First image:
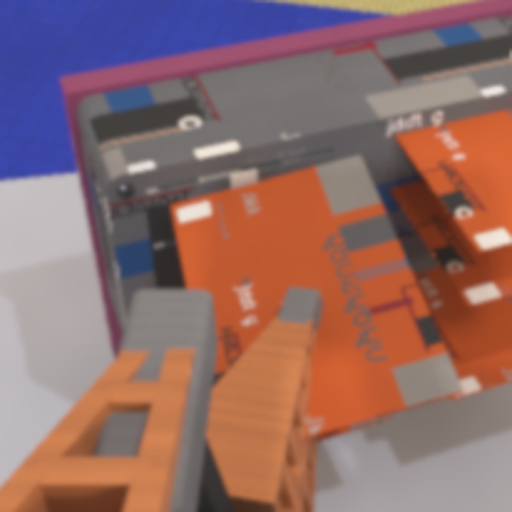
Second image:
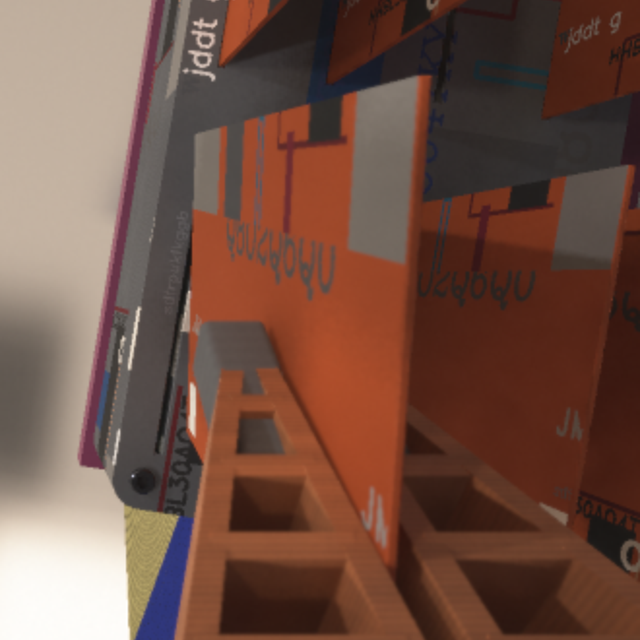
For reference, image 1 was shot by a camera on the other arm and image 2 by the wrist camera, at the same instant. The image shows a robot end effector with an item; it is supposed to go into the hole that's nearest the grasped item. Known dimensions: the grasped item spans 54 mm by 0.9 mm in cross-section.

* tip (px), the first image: (266, 180)
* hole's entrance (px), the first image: (242, 170)
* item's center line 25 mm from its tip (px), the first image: (285, 239)
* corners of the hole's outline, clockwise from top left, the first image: (150, 189), (329, 149), (329, 153), (151, 193)
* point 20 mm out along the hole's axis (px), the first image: (266, 216)
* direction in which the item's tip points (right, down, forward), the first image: [-0.24, -0.66, 0.71]
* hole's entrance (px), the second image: (181, 311)
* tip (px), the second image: (193, 286)
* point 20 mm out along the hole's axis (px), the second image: (206, 316)
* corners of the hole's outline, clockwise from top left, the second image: (201, 173), (207, 174), (162, 448), (156, 447)
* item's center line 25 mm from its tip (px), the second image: (222, 310)
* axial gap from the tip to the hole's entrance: 6.1 mm
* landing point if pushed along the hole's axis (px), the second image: (186, 286)
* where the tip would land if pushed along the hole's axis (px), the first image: (259, 167)
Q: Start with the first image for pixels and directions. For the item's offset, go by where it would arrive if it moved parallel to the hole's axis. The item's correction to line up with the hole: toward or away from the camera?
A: Toward
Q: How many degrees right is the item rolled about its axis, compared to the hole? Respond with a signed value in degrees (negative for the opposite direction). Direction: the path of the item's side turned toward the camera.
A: -9
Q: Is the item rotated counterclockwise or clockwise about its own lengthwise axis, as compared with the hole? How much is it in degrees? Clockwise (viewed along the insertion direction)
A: 9° counterclockwise
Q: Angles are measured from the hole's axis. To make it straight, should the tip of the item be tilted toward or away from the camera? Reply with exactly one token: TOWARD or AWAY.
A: TOWARD
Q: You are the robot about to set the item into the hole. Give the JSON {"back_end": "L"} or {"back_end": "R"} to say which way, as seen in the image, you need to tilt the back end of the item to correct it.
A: {"back_end": "R"}
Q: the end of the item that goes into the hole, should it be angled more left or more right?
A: left
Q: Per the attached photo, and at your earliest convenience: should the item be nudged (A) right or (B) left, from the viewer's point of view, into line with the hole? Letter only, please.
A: B
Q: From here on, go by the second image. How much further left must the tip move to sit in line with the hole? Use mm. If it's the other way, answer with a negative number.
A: 0.8
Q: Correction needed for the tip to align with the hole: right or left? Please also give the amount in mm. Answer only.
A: 0.8 mm left
